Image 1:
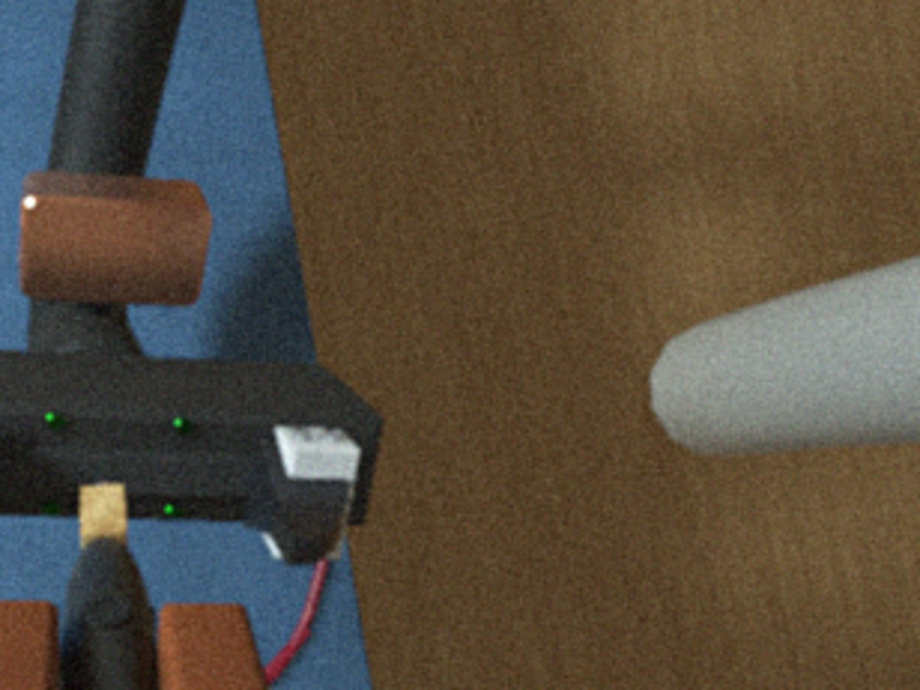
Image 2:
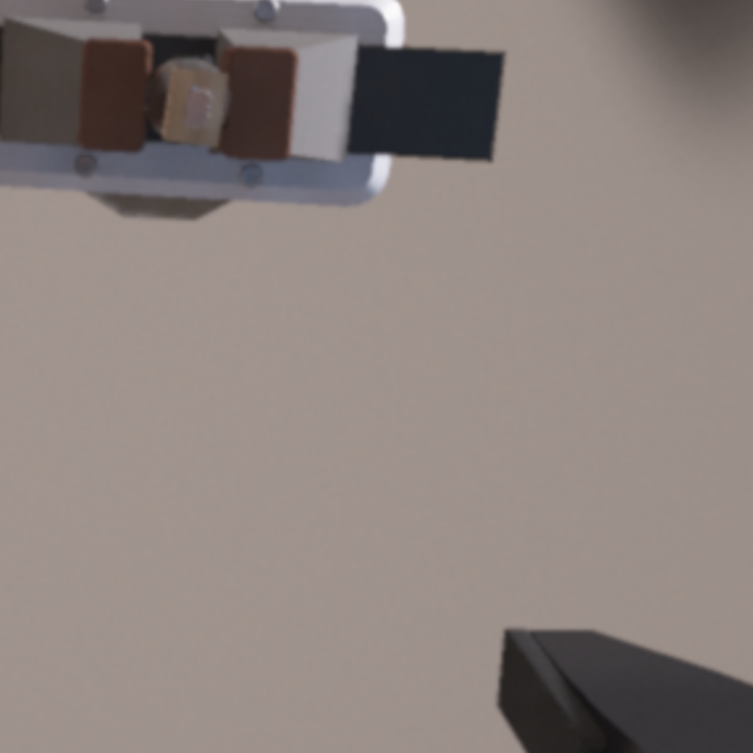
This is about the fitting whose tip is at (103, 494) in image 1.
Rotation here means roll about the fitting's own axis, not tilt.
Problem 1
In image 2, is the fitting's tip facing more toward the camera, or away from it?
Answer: Toward
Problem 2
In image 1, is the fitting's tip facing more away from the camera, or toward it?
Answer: Away
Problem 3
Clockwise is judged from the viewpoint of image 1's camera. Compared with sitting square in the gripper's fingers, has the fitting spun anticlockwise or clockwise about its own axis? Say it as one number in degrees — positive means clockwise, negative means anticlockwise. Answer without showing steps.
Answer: -4
